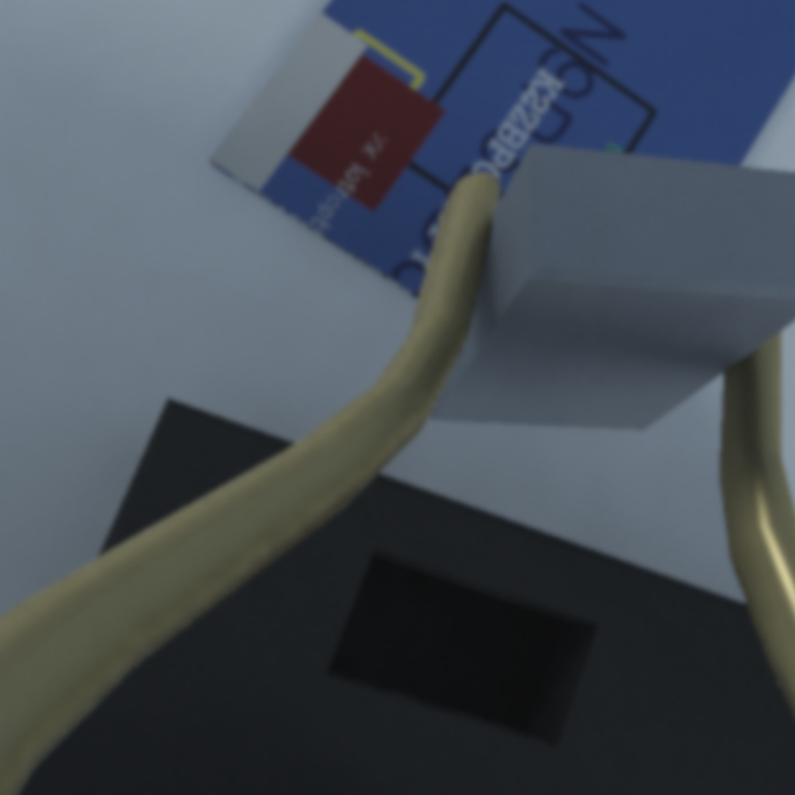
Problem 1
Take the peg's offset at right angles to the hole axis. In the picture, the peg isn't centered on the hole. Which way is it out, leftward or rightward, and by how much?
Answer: Rightward, 5.1 mm

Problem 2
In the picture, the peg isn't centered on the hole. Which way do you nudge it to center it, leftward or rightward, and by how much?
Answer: Leftward, 5.1 mm

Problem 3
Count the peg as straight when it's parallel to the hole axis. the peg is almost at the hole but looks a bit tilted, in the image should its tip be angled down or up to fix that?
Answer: its tip should be angled up.

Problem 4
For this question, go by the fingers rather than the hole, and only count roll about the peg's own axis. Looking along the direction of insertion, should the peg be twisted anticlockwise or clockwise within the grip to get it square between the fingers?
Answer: clockwise

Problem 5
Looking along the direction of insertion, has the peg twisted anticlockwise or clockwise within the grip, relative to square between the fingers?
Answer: anticlockwise

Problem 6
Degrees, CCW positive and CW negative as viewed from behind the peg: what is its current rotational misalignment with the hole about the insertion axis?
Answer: 17.5°

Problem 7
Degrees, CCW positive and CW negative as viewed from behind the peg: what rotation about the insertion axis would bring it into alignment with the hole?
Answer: -17.5°

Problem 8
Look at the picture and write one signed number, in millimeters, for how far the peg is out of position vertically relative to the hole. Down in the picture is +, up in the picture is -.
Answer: -26.2 mm
